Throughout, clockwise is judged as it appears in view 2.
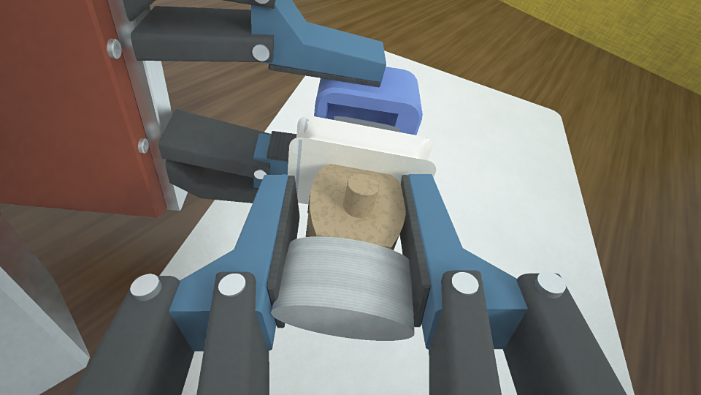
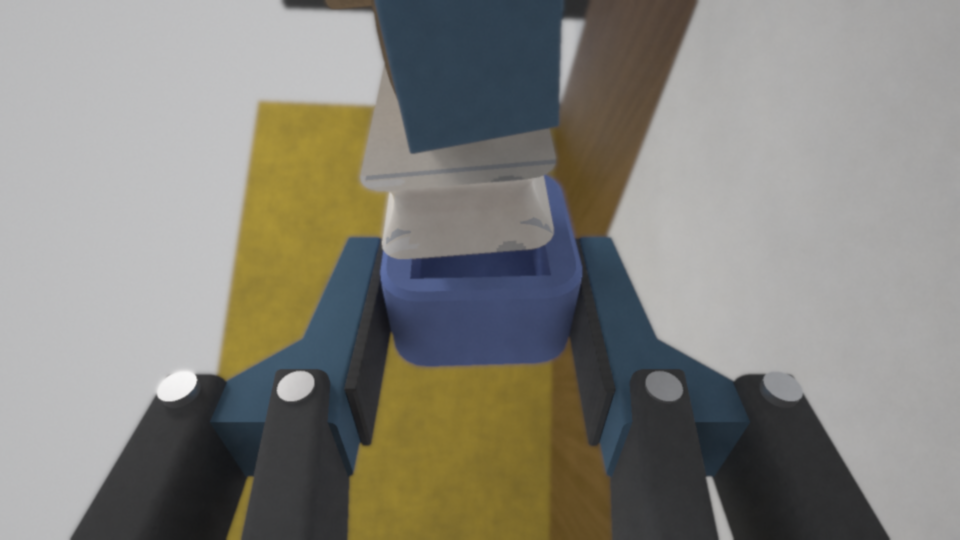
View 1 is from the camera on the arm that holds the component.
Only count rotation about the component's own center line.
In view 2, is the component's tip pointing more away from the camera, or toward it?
away
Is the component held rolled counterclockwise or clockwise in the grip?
clockwise
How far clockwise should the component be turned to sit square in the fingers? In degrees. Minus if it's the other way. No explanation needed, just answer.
-9.2
